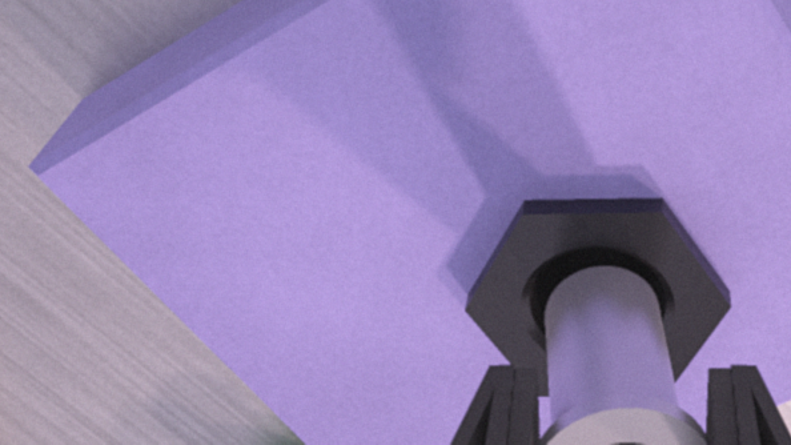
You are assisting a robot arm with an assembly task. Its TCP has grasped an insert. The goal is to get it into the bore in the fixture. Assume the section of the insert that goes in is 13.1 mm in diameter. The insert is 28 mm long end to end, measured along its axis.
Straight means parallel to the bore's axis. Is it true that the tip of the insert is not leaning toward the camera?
Yes
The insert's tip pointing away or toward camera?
away
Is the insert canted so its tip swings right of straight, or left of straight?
Left
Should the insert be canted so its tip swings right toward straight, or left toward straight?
Right
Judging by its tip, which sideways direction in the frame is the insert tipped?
Left
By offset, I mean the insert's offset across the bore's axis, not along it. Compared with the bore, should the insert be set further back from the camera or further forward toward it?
Further back
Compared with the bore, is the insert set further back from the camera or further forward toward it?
Further forward
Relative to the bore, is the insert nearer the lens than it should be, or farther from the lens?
Nearer
